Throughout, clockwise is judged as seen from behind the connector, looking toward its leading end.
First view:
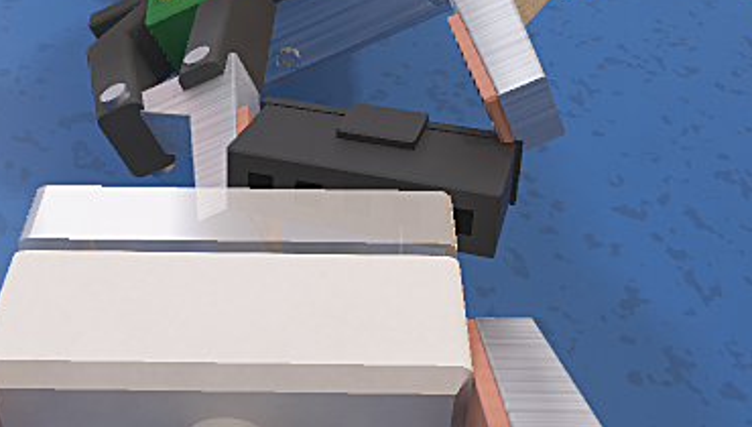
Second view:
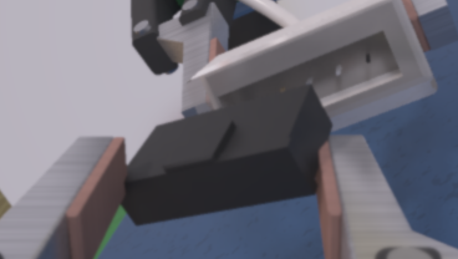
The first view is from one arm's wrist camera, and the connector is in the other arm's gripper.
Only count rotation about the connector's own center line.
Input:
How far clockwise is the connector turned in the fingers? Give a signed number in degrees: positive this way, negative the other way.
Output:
-27.7
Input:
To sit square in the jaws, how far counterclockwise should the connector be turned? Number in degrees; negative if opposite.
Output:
-27.7
